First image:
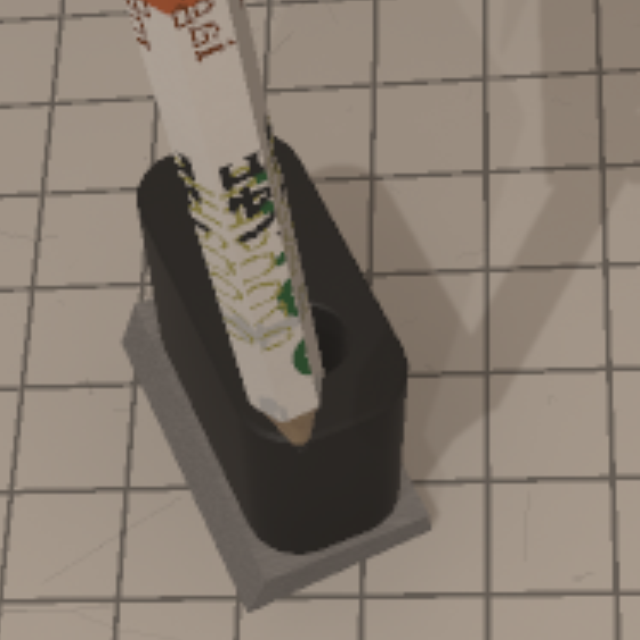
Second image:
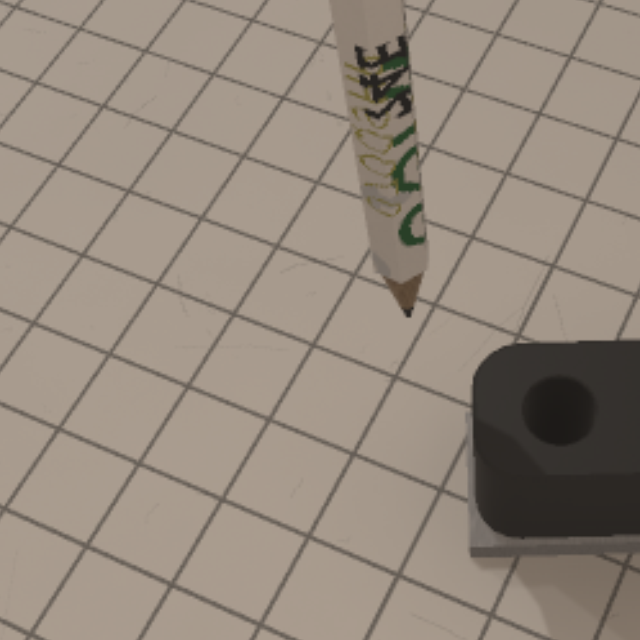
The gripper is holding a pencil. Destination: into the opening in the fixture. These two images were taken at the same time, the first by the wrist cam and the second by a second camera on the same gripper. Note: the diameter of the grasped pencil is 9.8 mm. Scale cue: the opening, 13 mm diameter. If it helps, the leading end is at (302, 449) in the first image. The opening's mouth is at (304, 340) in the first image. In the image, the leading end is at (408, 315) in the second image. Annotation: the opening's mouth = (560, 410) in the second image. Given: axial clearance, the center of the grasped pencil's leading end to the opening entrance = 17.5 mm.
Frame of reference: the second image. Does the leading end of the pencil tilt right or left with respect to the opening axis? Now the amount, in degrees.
Right, 1°

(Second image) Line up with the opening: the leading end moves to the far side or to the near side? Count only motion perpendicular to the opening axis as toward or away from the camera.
Near side

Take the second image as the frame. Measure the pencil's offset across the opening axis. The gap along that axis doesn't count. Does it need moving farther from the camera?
No.

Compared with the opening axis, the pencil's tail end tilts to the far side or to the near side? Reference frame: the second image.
Far side

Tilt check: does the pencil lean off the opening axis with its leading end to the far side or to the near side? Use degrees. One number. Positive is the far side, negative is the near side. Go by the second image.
-6
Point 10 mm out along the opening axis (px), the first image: (303, 301)
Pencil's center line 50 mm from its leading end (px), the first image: (246, 230)
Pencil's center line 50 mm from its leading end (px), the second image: (382, 114)
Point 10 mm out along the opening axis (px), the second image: (563, 388)
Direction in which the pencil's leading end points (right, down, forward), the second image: [0.04, 0.48, 0.88]
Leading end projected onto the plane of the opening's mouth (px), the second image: (414, 357)
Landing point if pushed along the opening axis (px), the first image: (305, 510)
